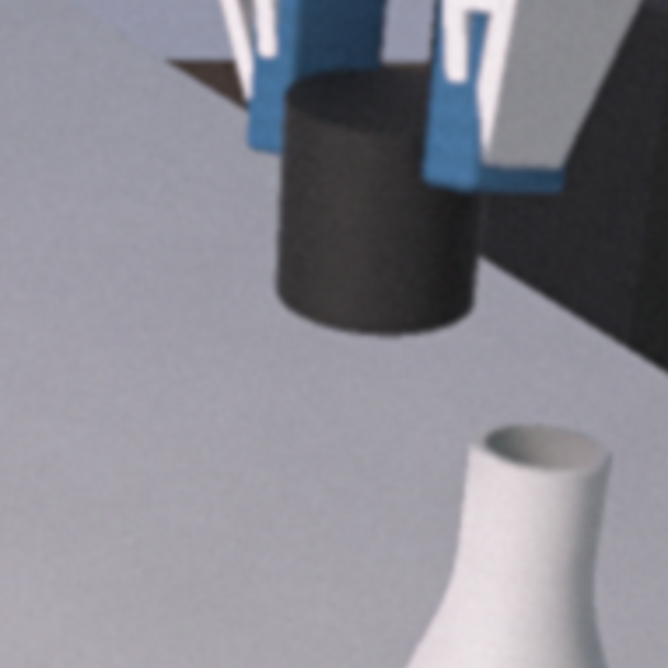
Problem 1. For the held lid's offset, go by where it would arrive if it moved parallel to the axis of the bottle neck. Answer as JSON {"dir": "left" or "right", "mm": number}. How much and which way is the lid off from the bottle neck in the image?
{"dir": "left", "mm": 16.9}
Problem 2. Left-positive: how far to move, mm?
-16.9 mm
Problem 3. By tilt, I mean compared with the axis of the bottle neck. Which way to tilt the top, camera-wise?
Away from the camera.
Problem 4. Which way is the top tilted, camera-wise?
Toward the camera.
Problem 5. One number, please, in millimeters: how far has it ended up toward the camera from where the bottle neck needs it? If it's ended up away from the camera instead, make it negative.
+15.9 mm
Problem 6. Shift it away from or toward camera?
Away
